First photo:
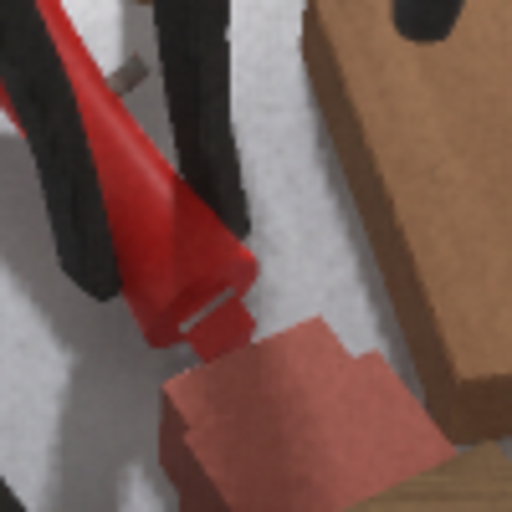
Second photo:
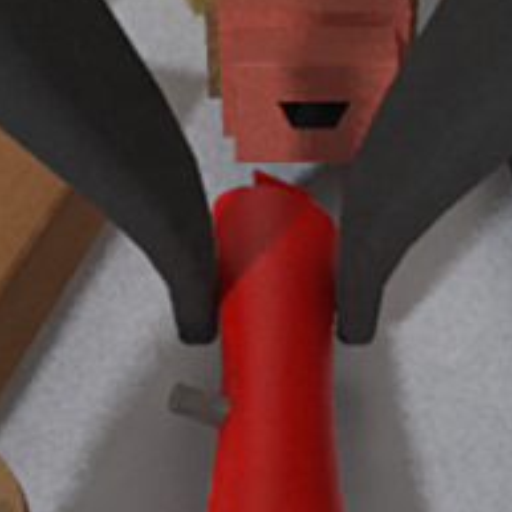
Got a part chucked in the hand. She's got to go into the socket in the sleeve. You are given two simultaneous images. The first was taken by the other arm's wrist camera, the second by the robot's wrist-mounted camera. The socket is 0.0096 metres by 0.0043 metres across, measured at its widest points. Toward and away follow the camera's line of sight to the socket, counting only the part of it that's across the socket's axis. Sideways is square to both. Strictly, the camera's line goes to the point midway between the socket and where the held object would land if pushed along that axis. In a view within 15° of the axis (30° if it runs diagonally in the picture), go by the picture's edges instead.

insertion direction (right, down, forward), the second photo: [0.00, -0.75, 0.66]
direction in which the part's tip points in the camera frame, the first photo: [0.48, 0.66, -0.58]
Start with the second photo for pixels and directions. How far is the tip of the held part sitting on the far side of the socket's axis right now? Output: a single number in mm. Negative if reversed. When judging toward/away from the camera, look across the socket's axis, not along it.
+5.1
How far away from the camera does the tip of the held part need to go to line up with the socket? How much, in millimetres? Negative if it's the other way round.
-5.1
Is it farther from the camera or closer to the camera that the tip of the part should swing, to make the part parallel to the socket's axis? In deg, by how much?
closer, 2°
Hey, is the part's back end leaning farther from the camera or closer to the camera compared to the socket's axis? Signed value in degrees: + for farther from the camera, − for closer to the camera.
-2
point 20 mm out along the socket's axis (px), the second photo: [316, 217]
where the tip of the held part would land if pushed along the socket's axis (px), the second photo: [276, 148]
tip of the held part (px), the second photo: [276, 189]
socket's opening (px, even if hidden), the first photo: [237, 387]
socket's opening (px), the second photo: [313, 115]
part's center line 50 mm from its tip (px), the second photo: [277, 490]
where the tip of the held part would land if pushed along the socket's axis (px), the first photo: [270, 397]
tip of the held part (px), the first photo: [234, 347]
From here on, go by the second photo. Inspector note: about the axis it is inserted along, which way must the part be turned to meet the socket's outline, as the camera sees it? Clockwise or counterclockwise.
counterclockwise
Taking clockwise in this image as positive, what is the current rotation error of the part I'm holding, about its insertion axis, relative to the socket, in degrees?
+28°
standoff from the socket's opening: 8.4 mm
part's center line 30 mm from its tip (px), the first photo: [116, 180]
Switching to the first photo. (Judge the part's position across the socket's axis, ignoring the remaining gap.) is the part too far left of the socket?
no
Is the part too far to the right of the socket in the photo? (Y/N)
Y
